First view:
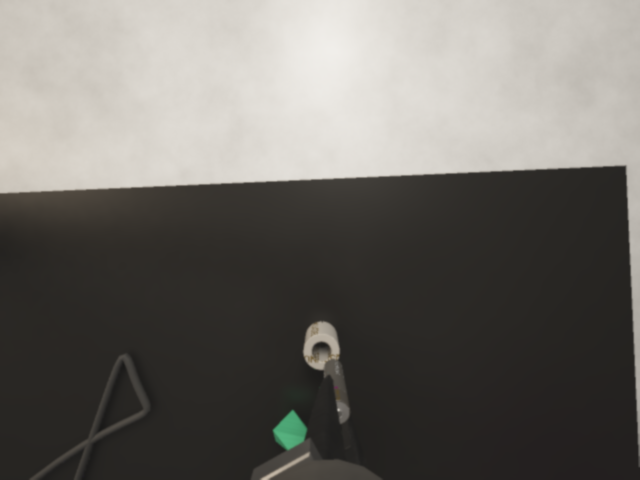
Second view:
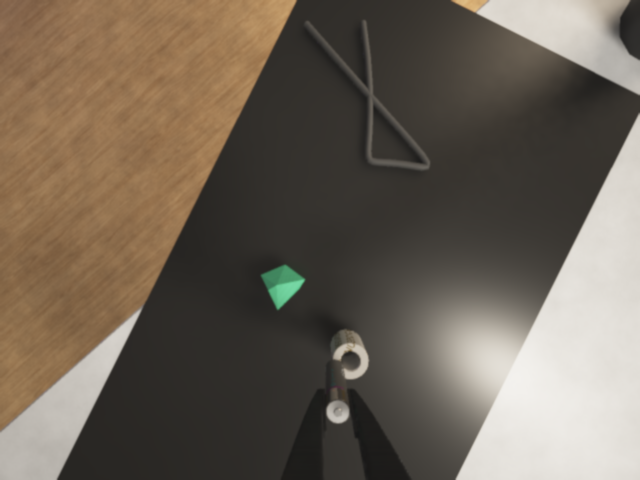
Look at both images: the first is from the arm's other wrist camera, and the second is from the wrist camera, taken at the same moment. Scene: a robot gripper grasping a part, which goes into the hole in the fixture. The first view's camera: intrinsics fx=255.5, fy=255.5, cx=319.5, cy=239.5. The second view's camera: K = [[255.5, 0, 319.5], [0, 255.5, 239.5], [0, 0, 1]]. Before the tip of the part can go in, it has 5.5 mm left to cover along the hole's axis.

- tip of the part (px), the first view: x=332, y=367
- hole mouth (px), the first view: x=321, y=352
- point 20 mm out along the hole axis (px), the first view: x=321, y=364
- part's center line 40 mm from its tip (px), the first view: x=336, y=401
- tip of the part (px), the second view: x=334, y=368
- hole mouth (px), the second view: x=350, y=361
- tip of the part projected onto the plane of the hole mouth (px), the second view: x=334, y=364
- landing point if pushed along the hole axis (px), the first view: x=332, y=364
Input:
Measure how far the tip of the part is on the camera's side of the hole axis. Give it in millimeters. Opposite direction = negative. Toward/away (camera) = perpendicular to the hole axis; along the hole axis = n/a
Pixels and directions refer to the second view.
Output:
-0.4
